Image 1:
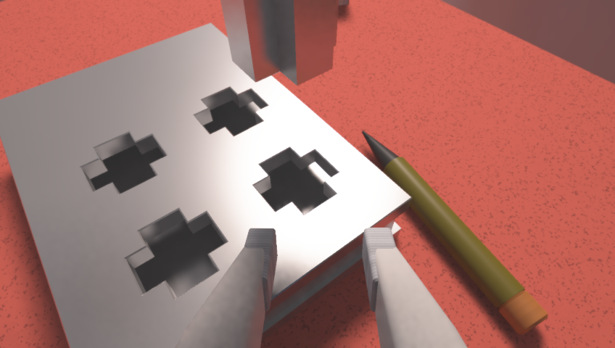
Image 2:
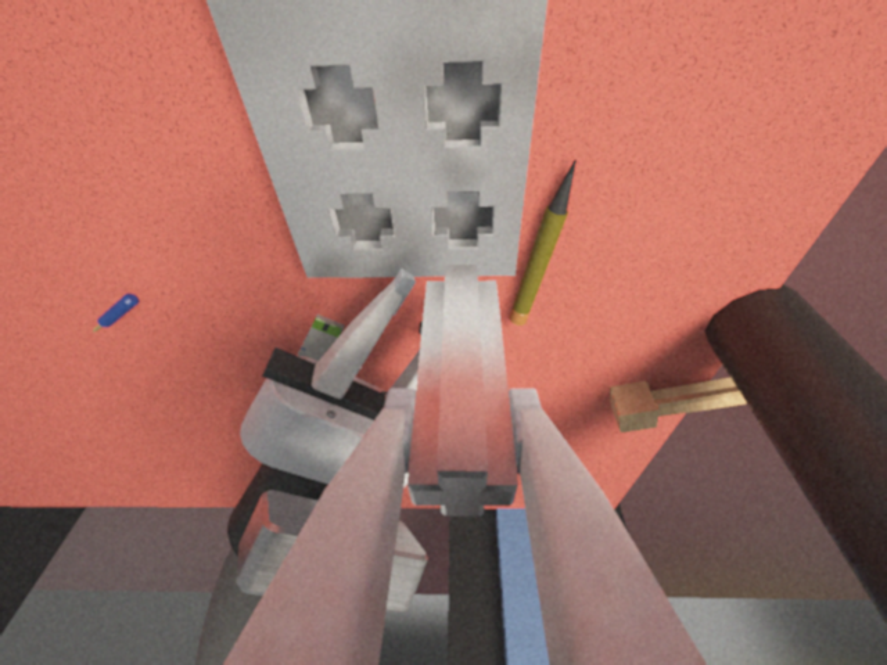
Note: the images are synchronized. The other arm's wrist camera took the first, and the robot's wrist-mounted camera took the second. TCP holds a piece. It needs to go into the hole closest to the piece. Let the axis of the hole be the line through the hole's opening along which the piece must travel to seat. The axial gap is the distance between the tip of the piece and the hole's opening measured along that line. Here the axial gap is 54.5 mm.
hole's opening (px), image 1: (296, 178)
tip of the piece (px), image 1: (285, 57)
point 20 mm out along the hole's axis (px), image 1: (294, 142)
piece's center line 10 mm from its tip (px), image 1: (283, 22)
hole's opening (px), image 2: (463, 221)
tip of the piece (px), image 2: (461, 290)
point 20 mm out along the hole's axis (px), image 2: (463, 243)
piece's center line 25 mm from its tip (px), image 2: (461, 336)
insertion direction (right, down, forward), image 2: [0.02, -0.71, 0.70]
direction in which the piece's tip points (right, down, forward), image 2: [0.02, -0.72, 0.70]
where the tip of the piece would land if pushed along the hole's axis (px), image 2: (460, 221)
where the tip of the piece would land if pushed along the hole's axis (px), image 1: (293, 179)
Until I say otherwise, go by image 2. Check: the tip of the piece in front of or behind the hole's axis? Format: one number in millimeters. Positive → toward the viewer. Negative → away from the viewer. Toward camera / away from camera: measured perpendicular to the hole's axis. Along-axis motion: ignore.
0
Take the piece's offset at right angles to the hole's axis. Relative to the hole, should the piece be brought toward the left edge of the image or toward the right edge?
It should be brought toward the right edge.
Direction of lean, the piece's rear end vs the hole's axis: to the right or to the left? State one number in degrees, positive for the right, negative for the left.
0
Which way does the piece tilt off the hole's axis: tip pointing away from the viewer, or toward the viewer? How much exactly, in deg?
0°
